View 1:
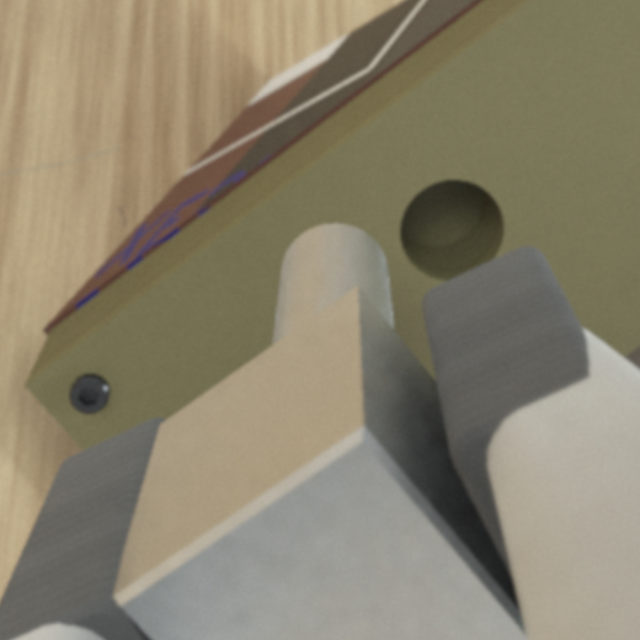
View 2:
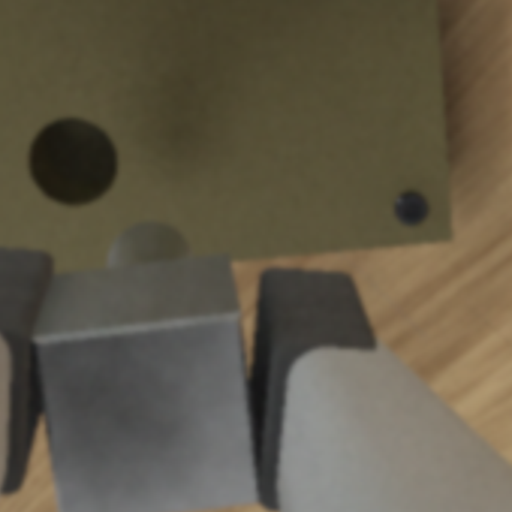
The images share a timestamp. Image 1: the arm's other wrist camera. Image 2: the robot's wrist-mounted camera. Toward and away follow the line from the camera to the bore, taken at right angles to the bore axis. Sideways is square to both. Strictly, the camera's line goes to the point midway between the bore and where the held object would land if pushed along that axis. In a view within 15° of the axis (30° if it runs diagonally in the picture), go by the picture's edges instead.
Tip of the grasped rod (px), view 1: (334, 273)
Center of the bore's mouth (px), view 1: (452, 230)
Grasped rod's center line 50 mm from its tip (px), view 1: (332, 614)
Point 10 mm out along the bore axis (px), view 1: (467, 258)
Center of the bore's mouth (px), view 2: (73, 162)
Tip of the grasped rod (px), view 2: (150, 263)
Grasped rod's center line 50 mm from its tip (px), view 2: (149, 419)
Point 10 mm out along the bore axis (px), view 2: (61, 179)
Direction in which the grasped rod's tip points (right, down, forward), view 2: [-0.04, -0.24, 0.97]
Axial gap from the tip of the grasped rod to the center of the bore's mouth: 18 mm
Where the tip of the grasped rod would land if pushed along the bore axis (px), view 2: (162, 225)
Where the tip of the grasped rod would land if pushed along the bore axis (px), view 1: (325, 222)
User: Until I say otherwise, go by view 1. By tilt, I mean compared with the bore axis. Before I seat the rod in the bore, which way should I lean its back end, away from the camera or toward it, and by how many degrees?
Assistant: Toward the camera, by 2 degrees.
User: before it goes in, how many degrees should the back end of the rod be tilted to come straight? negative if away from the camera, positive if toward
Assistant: +2°
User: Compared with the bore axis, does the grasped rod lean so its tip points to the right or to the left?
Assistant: Right
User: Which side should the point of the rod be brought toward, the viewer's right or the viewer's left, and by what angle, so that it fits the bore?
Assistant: The viewer's left, 5°
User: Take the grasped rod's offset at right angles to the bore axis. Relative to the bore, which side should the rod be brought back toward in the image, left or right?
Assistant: Right
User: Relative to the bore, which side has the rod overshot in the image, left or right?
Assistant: Left
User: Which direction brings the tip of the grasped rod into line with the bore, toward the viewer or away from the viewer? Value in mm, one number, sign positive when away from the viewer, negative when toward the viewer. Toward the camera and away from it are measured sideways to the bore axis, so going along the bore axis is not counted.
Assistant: 7
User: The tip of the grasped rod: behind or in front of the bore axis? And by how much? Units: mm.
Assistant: In front, 7 mm
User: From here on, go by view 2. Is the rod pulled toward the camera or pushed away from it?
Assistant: pushed
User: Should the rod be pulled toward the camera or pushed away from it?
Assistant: pulled
